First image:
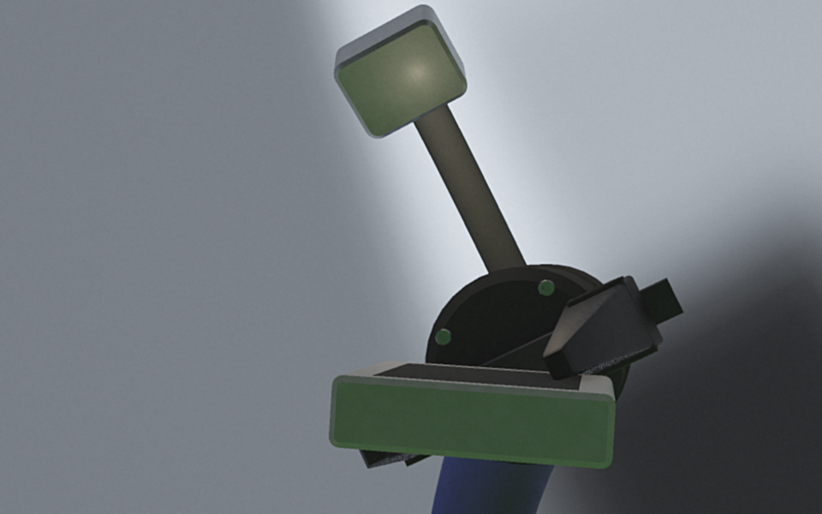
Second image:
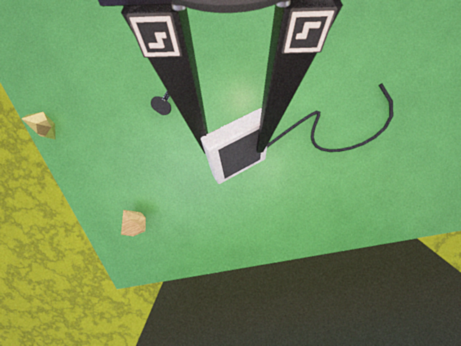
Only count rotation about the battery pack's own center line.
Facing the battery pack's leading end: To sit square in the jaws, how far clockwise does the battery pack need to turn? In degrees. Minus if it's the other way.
-29
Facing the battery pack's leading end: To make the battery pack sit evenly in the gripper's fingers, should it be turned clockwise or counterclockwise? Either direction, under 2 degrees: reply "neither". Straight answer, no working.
Counterclockwise
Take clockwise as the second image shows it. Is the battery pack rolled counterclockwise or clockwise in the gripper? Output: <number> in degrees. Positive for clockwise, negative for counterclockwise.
-29
